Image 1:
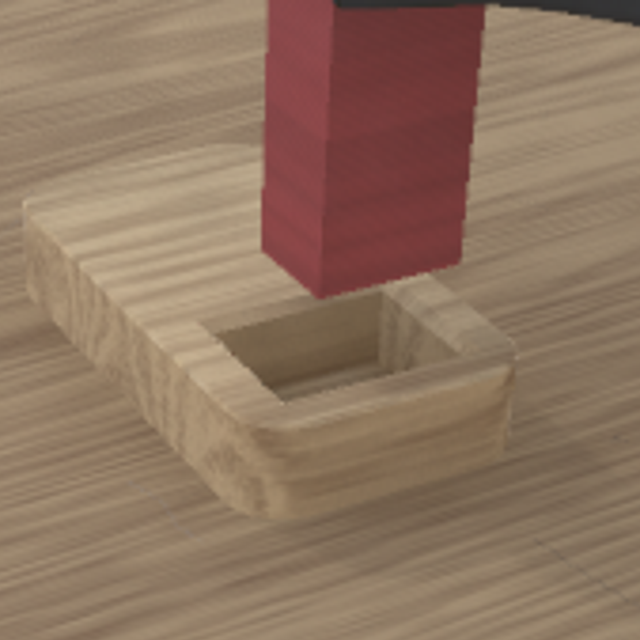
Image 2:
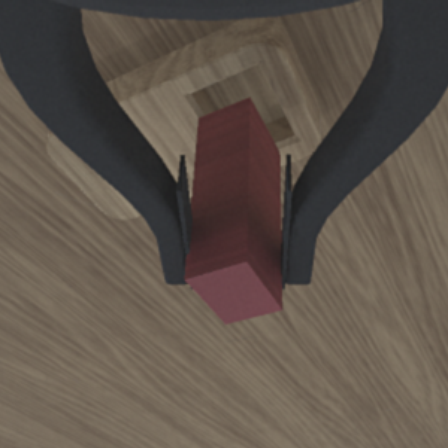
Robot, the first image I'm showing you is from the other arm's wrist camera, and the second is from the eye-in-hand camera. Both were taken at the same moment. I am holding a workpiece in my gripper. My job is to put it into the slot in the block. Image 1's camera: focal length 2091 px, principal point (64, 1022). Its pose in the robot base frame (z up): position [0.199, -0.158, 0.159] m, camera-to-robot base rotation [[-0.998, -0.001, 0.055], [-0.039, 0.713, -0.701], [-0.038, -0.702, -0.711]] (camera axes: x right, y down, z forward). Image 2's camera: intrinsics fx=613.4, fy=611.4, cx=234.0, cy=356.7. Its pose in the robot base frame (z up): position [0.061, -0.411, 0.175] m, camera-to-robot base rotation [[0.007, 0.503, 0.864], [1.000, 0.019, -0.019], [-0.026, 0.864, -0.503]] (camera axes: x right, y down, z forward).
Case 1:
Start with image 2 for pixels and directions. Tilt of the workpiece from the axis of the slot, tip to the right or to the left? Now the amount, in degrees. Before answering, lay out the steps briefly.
Tip at (240, 135)
50 mm back along its center line: (235, 280)
If it were straight, that would be at (236, 280)
The difference has a component of 0.3 px to the left
At about 4.25 px/mm, that's 0.3 / 4.25 = 0.1 mm
Its tail end leans asin(0.1 / 50) = 0° that way
Answer: 0°
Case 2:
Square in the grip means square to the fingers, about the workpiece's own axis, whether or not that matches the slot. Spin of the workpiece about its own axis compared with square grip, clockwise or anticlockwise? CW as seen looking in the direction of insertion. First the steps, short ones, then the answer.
Across its tip, its midline runs from (215, 145) to (265, 125)
Square in the fingers, that would run from (212, 135) to (268, 135)
So it's rolled about 25° anticlockwise
Answer: anticlockwise
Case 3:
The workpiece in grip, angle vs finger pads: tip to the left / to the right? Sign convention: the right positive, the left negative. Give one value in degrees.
0
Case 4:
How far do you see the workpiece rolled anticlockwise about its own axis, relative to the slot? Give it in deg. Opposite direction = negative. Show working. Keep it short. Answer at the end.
Across its tip, its midline runs from (215, 145) to (265, 125)
Matched to the slot, that would run from (215, 145) to (265, 125)
So it's rolled about 0°
Answer: 0
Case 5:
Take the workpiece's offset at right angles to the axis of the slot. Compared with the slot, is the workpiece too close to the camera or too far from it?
Too close
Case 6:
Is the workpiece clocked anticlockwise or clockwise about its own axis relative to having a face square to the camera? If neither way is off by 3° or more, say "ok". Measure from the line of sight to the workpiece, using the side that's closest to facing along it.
anticlockwise
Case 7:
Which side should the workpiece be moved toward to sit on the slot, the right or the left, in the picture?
right
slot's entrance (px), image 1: (337, 335)
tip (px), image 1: (359, 257)
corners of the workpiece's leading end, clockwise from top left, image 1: (260, 250), (398, 217), (460, 264), (318, 300)
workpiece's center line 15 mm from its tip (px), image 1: (367, 138)
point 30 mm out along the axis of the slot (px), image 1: (351, 100)
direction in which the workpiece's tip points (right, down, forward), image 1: [0.04, 0.70, 0.71]
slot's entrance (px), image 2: (244, 118)
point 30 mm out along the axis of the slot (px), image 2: (242, 194)
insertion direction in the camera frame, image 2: [0.03, -0.86, 0.50]
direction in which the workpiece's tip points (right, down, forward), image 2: [0.03, -0.86, 0.50]
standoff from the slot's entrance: 10.0 mm
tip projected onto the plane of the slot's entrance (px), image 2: (241, 111)
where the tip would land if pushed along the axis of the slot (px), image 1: (354, 331)
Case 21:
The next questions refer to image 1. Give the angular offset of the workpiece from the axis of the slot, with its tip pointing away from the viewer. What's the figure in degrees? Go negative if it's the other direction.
0
